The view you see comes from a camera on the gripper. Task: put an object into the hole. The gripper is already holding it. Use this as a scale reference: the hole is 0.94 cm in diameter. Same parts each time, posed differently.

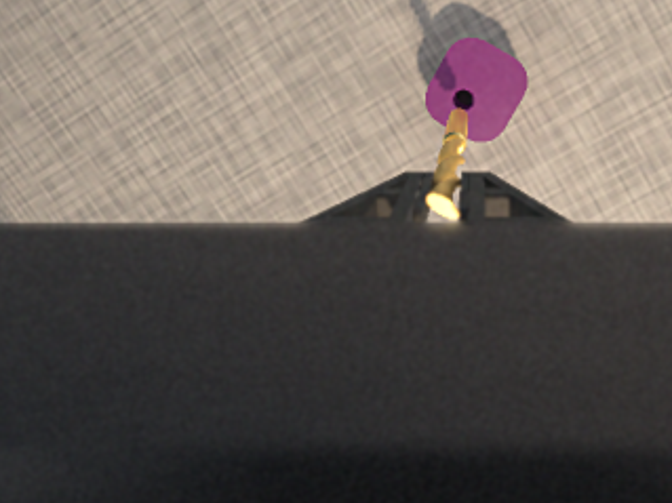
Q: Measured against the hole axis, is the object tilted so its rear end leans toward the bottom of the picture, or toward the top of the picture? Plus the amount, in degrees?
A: 4° down

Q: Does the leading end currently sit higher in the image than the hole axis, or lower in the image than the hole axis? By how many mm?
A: 5.0 mm lower

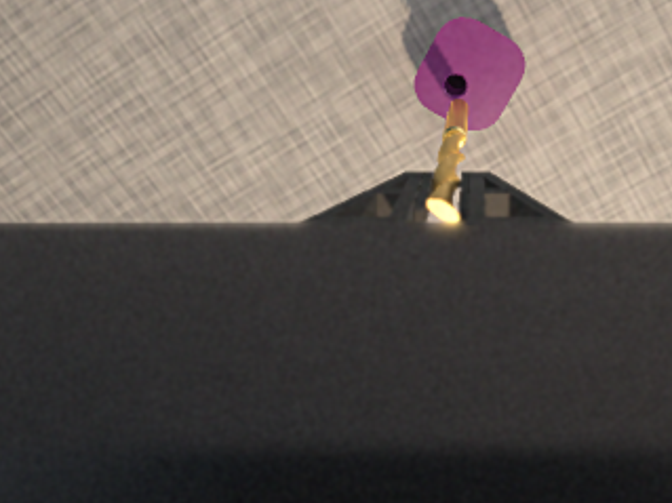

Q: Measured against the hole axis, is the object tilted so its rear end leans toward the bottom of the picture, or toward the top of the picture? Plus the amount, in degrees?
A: 3° down

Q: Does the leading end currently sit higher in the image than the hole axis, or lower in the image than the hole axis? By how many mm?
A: 7.7 mm lower

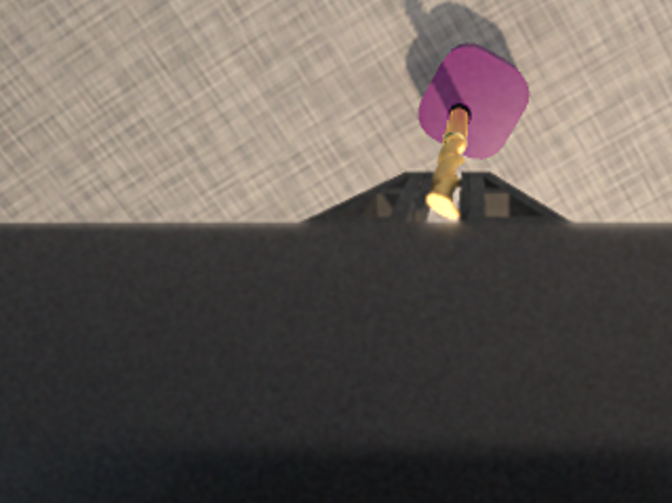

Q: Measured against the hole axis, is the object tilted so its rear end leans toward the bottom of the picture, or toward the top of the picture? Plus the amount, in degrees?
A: 0°

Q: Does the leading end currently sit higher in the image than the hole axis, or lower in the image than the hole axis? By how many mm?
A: 0.0 mm

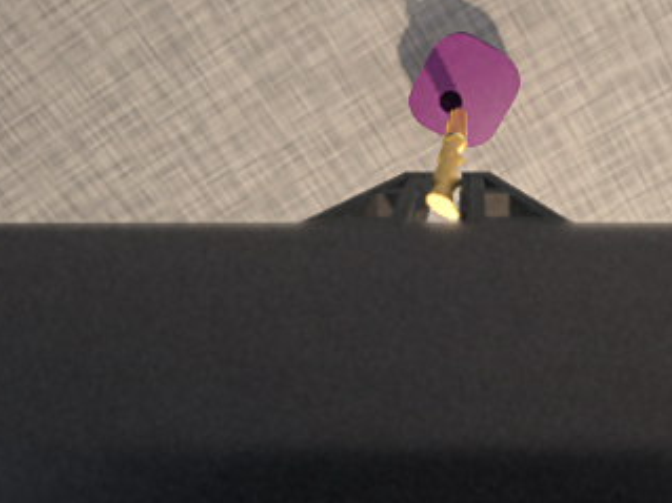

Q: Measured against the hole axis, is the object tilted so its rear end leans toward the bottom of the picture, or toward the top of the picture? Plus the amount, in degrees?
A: 0°

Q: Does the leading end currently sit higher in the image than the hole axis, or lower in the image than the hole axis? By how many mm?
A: 5.1 mm lower

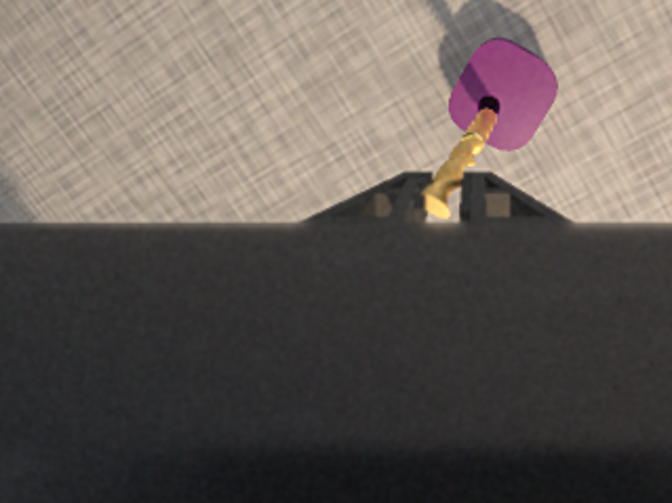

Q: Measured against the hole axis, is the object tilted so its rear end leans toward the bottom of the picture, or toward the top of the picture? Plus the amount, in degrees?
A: 0°

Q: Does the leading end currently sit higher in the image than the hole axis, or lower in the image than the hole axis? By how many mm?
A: 2.3 mm lower

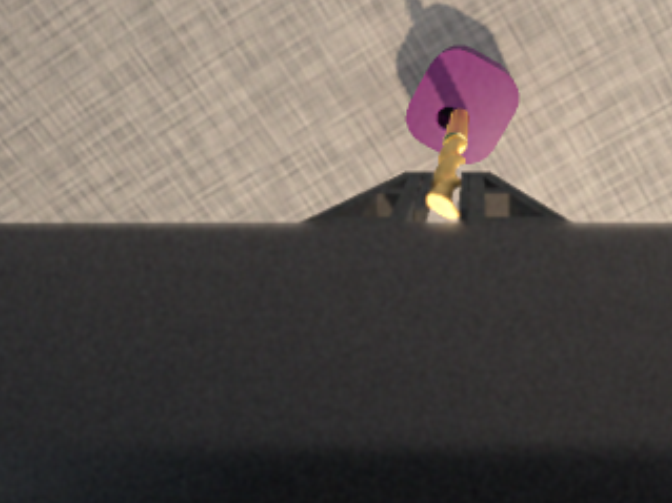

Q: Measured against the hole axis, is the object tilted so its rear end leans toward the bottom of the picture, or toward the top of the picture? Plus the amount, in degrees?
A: 0°

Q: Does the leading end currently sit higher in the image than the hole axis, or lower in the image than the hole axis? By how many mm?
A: 0.9 mm higher

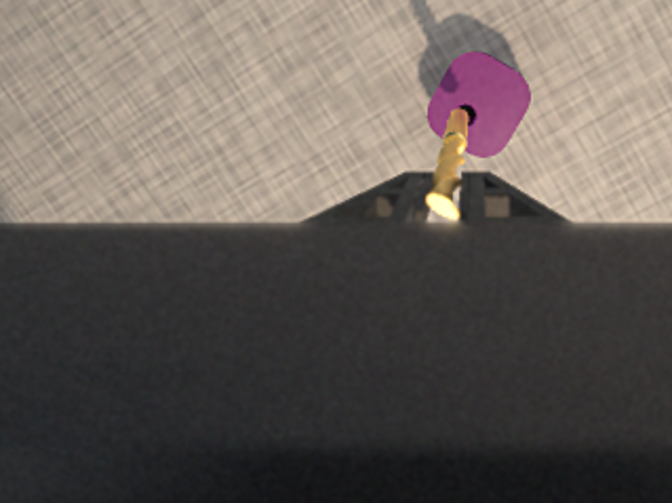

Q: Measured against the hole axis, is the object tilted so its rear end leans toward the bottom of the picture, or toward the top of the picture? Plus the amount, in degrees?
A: 3° down

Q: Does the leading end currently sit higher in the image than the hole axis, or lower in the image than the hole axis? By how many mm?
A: 1.9 mm higher
